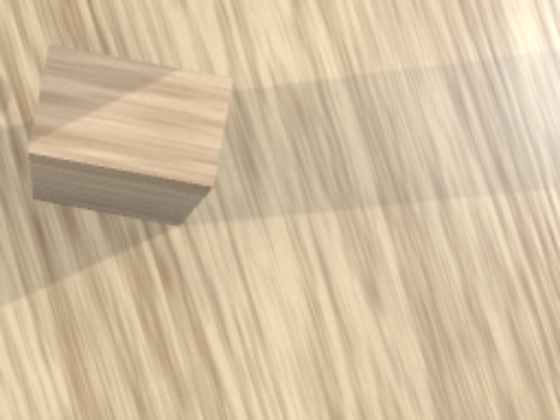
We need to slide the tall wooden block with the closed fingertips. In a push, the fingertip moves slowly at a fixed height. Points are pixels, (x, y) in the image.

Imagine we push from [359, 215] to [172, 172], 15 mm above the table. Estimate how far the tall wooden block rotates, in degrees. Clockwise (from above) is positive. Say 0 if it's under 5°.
0
